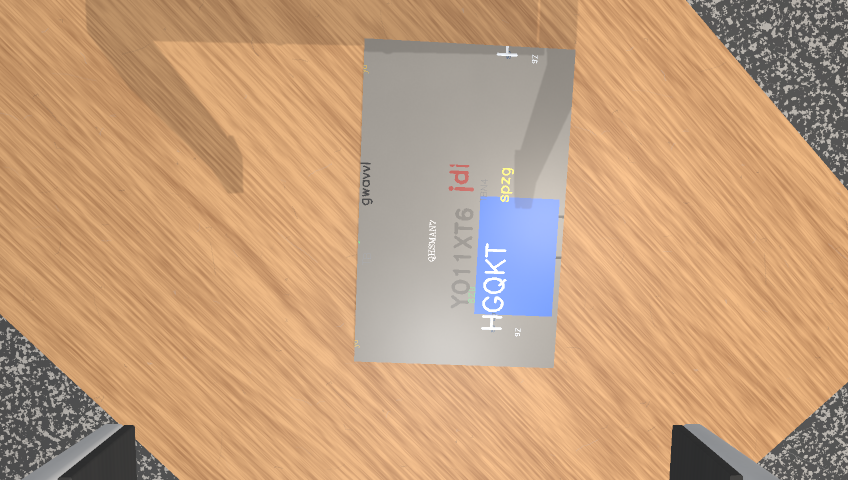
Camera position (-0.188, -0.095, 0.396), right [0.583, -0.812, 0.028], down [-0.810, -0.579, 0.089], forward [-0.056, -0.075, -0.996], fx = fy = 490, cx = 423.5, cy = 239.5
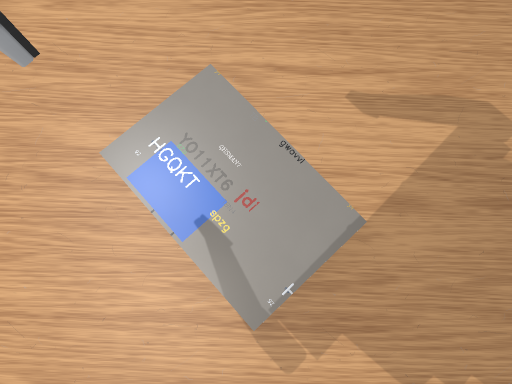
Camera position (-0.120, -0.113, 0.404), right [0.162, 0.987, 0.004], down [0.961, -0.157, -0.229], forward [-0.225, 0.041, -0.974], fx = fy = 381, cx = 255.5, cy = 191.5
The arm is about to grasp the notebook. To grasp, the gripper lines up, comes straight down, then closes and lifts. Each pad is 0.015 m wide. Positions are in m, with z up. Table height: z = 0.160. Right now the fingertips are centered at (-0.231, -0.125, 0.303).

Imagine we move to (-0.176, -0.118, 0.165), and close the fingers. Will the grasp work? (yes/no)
yes
